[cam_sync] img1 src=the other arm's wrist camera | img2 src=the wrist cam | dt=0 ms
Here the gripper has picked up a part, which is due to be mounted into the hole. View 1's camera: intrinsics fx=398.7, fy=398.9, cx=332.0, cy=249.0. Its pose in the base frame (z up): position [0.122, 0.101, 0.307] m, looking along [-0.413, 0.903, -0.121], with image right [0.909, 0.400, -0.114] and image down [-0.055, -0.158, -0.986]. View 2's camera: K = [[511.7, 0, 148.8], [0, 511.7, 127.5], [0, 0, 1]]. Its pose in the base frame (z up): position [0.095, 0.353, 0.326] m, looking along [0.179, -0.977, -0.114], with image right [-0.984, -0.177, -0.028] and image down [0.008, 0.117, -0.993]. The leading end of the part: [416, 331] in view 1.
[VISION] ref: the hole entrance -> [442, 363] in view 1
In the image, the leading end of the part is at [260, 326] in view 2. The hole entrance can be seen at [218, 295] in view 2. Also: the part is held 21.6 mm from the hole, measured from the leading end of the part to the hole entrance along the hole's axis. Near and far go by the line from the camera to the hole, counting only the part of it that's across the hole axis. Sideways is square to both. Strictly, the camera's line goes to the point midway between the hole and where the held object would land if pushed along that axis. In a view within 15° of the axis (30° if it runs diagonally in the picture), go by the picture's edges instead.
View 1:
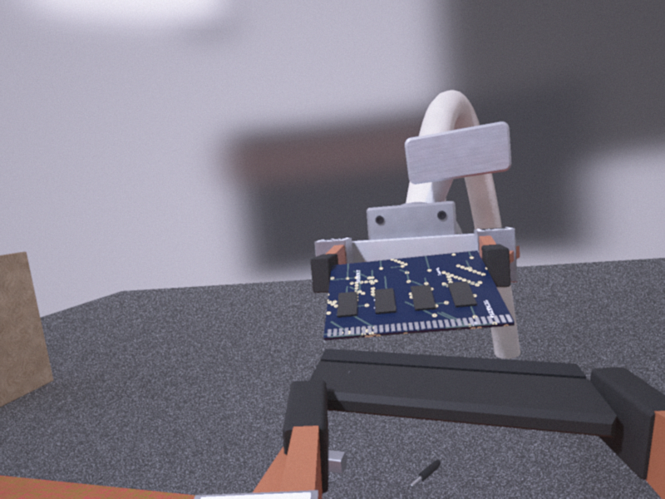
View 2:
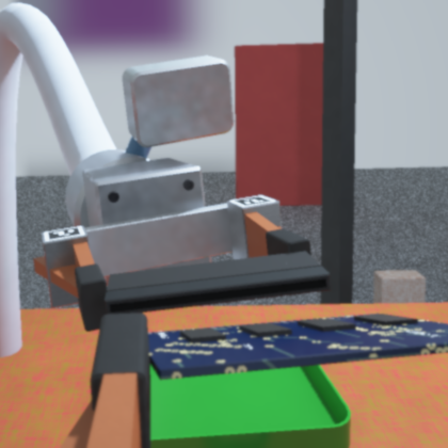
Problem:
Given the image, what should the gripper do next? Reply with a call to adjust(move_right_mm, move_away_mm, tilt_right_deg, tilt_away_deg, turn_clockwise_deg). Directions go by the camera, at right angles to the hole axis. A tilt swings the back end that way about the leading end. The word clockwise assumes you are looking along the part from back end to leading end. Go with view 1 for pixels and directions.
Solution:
adjust(7.5, 0.0, 7, 18, -4)

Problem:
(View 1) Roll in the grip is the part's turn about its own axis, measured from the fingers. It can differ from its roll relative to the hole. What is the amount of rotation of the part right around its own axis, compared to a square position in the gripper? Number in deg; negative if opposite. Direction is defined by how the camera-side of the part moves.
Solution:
1

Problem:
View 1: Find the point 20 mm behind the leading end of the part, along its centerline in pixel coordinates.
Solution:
[409, 296]

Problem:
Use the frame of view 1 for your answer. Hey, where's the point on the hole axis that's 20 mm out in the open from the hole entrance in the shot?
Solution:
[439, 334]

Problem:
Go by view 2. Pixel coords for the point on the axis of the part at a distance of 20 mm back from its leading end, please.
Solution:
[289, 336]

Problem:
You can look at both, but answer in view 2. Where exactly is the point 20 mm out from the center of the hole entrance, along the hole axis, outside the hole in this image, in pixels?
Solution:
[229, 325]

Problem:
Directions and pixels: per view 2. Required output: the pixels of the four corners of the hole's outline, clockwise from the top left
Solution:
[110, 304], [325, 278], [326, 287], [111, 312]

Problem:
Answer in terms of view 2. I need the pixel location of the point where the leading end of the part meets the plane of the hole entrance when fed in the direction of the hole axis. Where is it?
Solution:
[243, 293]

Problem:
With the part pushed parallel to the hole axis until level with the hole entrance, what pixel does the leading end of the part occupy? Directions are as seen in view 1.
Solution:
[415, 362]
